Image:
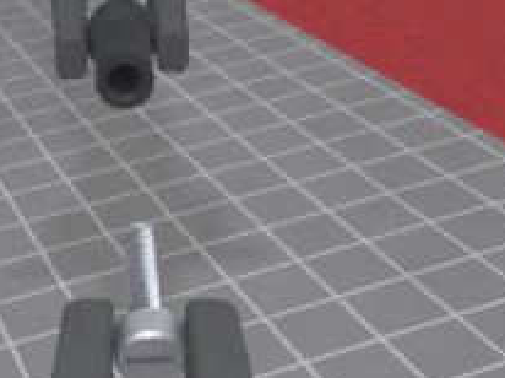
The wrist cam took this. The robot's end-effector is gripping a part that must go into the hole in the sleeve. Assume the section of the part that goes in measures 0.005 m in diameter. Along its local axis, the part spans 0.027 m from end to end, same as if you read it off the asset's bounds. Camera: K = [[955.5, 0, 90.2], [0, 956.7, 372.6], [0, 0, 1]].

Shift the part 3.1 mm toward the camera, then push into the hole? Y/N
No. That move goes the wrong way. Shift the part 3.1 mm away from the camera. Then guide it straight in.
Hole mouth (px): [125, 82]
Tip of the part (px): [139, 235]
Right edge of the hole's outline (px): [140, 80]
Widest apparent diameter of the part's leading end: 32 px
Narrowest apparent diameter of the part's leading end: 26 px
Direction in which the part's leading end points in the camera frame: [-0.02, -0.70, 0.71]
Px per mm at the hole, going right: 5.2
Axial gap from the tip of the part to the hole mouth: 54.8 mm
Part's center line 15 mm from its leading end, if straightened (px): [145, 299]
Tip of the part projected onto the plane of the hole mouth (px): [124, 66]
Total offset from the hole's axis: 3.1 mm
